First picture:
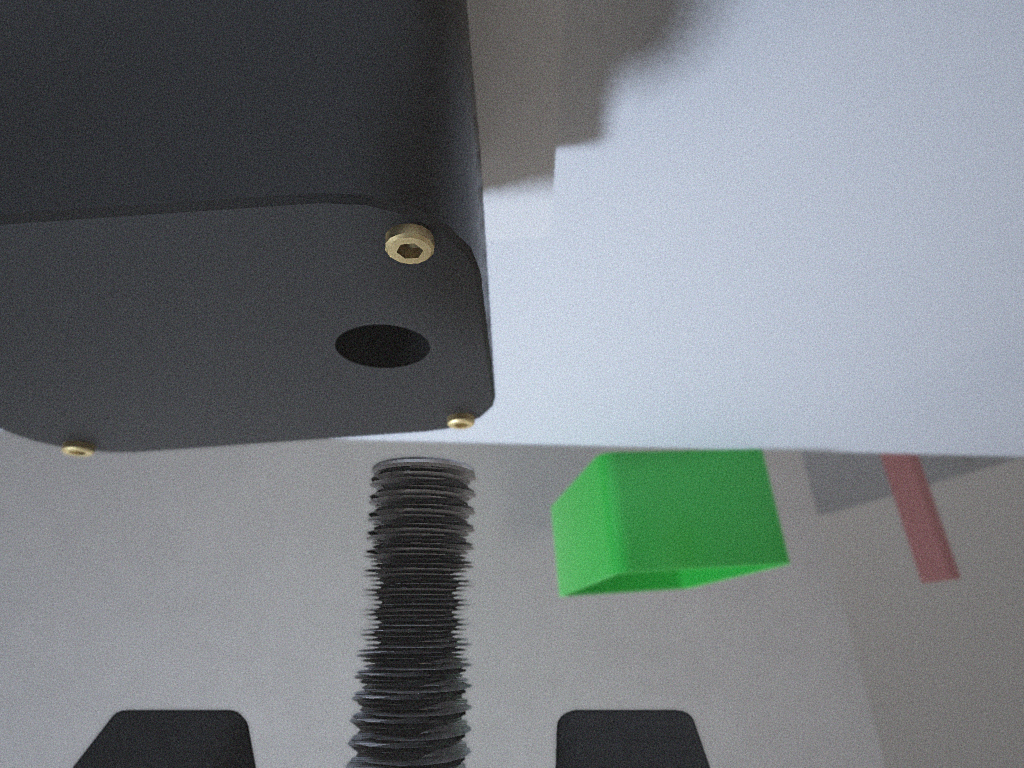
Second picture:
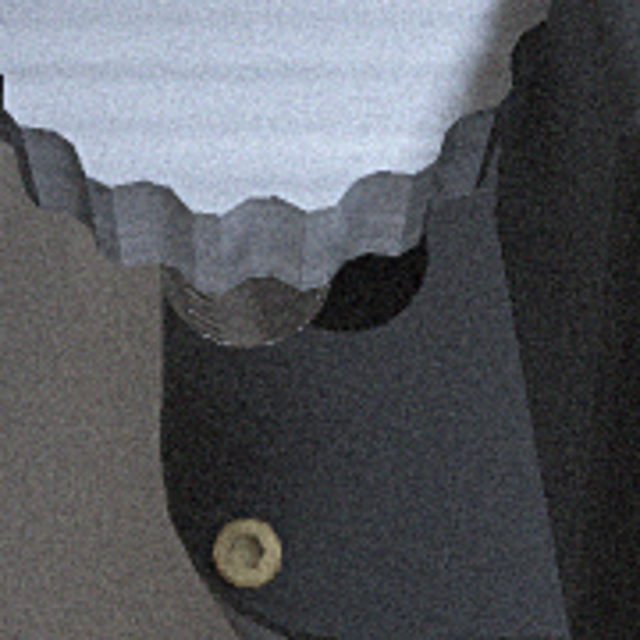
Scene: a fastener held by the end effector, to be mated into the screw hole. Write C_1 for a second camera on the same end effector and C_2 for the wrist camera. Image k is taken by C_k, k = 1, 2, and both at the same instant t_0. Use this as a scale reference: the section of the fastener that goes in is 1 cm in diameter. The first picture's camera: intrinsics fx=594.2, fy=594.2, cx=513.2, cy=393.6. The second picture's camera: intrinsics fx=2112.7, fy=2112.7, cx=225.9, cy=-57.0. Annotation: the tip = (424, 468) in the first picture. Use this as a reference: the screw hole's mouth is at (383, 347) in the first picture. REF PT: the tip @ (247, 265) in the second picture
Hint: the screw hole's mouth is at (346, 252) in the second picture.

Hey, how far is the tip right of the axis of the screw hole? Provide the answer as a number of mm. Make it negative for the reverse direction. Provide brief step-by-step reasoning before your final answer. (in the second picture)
Tip at (247, 265), screw hole at (346, 252)
Gap along the axis ≈ 15.9 mm
Pushed straight in, it lands at (264, 334)
Its miss has a component of 94.2 px left
Scale that way ≈ 15.76 px/mm
Offset = 94.2 / 15.76 = 6.0 mm
Answer: -6.0
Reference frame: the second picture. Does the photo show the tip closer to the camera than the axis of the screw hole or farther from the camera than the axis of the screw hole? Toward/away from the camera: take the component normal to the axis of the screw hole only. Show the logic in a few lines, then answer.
The second picture: tip at (247, 265), screw hole at (346, 252)
The first picture: tip at (424, 468), screw hole at (383, 347)
Let g be the gap along the axis, d the offset away from the second picture's camera, and s the offset to the right in the second picture
s ≈ -6.0 mm
In the second picture it looks -0.3 mm out along the axis: 0.28 g + 0.96 d + 0.08 s = -0.3
In the first picture it looks 11.1 mm out along the axis: 0.89 g + 0.43 d + 0.17 s = 11.1
Solving: g = 15.7 mm, d = -4.4 mm
Answer: Closer
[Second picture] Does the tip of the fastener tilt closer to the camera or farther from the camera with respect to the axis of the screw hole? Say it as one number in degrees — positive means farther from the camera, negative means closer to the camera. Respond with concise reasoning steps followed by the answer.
Tip at (247, 265)
30 mm back along its center line: (248, 43)
If it were straight, that would be at (200, 76)
The difference has a component of 25.8 px farther from the camera
At about 21.43 px/mm, that's 25.8 / 21.43 = 1.2 mm
Its back end leans asin(1.2 / 30) = 2° that way, so its tip points closer to the camera
Answer: -2
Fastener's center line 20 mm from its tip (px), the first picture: (411, 707)
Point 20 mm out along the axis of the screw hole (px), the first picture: (379, 527)
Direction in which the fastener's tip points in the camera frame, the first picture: [0.00, -0.94, 0.34]
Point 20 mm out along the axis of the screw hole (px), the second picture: (337, 151)
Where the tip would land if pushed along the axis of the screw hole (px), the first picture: (422, 321)
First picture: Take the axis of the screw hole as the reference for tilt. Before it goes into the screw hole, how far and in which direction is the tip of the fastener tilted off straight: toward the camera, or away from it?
4° toward the camera
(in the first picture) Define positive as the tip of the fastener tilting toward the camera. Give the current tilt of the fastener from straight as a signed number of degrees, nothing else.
4
